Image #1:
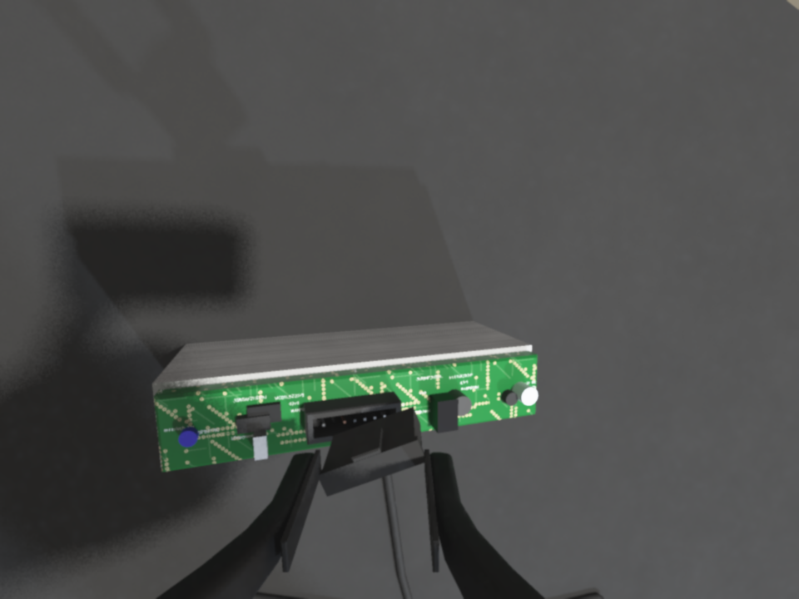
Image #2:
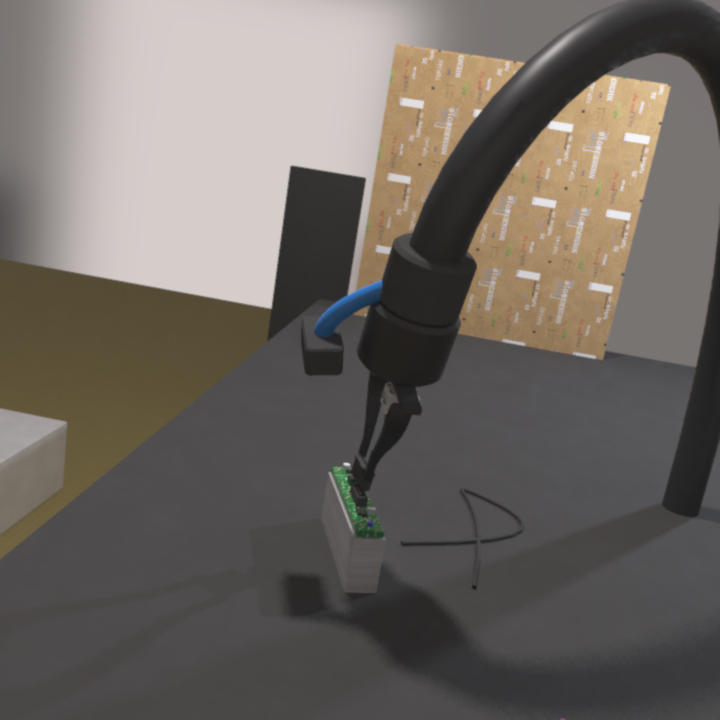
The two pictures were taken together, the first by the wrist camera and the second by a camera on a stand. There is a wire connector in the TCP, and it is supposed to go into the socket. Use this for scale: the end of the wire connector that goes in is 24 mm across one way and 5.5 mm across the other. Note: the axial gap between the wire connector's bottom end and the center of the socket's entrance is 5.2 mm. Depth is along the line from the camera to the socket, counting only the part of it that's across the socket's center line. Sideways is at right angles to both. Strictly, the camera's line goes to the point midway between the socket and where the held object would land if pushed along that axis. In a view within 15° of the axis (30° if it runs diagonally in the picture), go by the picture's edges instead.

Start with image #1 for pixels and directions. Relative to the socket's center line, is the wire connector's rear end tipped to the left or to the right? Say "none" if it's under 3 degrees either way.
Left
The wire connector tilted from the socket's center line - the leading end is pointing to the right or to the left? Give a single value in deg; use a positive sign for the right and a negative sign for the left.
+17
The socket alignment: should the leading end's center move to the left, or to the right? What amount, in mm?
Left, 5 mm
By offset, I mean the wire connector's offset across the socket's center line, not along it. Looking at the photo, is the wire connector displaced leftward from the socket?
No
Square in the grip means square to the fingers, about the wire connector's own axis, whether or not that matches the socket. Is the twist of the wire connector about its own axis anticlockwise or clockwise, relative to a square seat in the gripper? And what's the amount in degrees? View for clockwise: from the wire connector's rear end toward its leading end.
Anticlockwise, 21 degrees
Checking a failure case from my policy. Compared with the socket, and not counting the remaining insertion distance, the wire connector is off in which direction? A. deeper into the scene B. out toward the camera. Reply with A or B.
A
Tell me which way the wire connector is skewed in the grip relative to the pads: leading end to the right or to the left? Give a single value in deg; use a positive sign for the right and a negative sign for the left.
0
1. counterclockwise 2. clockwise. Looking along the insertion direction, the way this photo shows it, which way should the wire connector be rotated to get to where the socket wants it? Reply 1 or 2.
2
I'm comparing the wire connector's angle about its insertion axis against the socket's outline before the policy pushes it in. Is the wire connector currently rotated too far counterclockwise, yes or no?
Yes.
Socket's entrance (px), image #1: x=355, y=422
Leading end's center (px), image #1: x=376, y=428
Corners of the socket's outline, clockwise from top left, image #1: x=312, y=419, x=396, y=407, x=396, y=426, x=313, y=438
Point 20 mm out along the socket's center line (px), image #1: x=371, y=457
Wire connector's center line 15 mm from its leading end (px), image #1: x=372, y=459
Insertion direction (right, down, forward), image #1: [-0.28, -0.14, 0.95]
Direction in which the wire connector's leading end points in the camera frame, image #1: [0.01, -0.19, 0.98]
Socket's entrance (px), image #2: x=359, y=490
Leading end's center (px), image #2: x=359, y=481
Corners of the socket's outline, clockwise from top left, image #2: x=353, y=483, x=360, y=484, x=365, y=496, x=359, y=496
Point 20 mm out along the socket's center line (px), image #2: x=363, y=468
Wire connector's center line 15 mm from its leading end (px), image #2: x=364, y=468
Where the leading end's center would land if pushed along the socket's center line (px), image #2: x=358, y=487
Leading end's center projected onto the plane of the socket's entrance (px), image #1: x=372, y=421
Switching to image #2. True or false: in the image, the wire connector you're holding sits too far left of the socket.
True
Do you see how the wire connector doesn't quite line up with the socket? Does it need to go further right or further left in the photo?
It needs to go further right.
